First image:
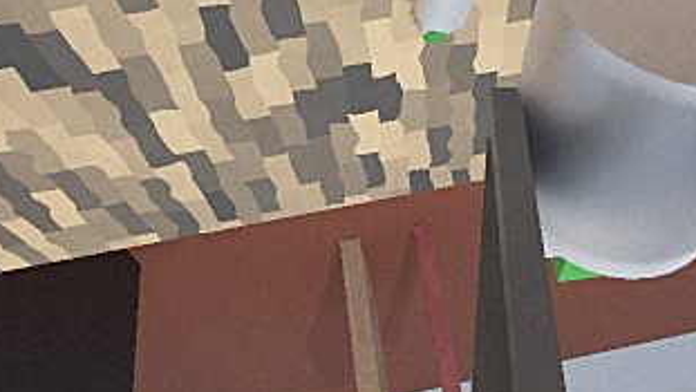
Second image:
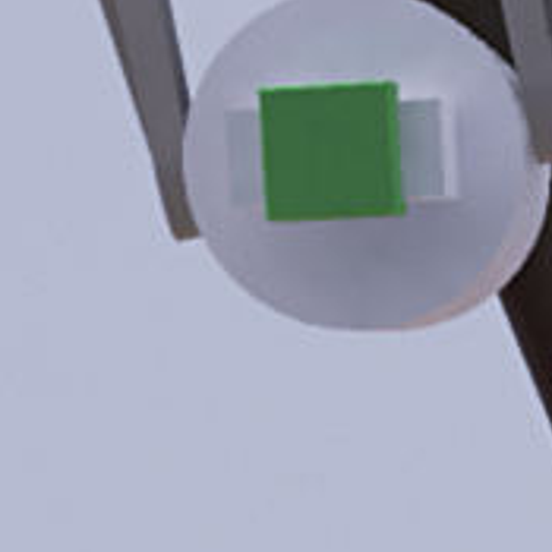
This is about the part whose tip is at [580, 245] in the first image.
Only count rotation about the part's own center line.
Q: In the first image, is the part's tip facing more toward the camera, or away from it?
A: away

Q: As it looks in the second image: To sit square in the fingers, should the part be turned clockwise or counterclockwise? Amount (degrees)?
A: counterclockwise, 9°
